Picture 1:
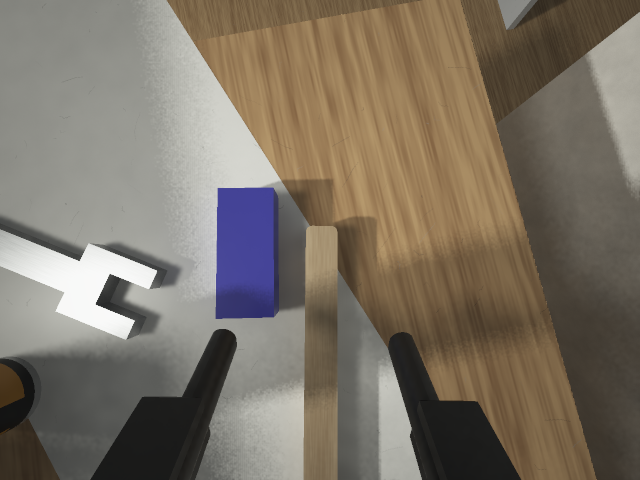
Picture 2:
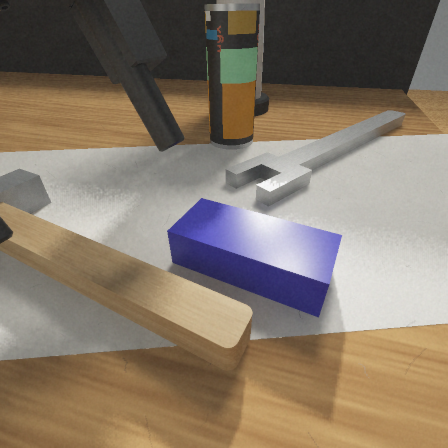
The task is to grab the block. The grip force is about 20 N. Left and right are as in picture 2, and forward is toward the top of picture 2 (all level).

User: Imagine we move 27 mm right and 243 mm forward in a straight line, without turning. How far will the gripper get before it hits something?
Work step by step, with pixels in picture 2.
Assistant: Path of the gripper's tip: [106, 183] to [202, 76]
Height above the table: 71 mm to 71 mm
After 156 mm, a finger hits the can at [211, 33].
Answer: About 156 mm
